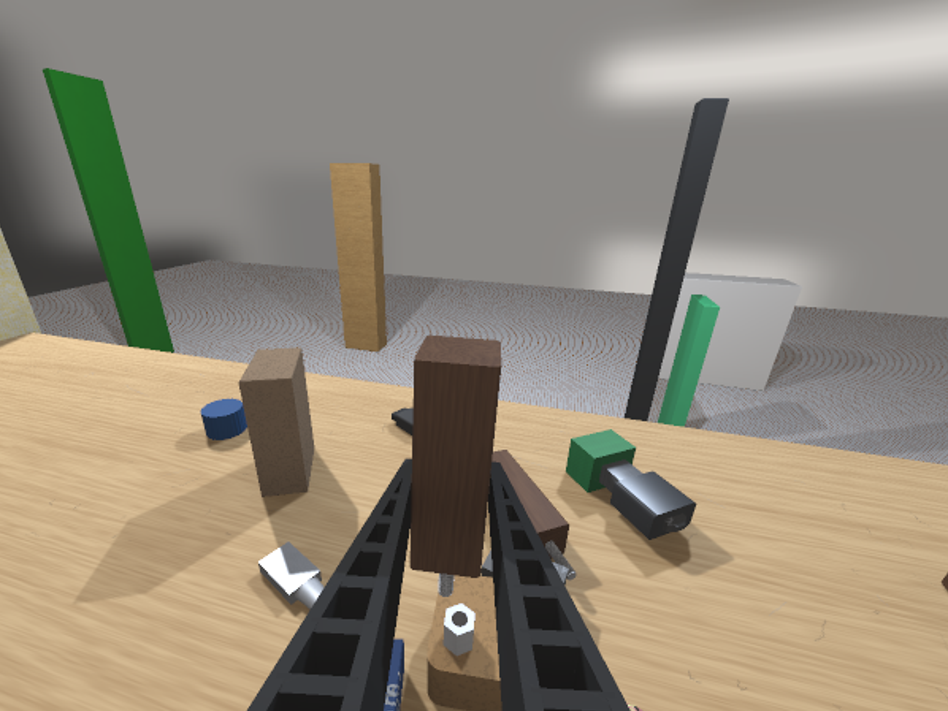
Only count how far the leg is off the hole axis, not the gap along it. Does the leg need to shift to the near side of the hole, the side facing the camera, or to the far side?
far
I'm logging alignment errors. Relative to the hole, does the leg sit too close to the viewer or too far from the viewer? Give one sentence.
It sits too close to the viewer.
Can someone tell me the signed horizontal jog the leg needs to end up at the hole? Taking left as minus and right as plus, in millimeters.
+6.2 mm
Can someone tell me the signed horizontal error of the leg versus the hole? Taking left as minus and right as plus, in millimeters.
-6.2 mm
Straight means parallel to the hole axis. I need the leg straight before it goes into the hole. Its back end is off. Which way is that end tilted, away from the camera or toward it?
Away from the camera.
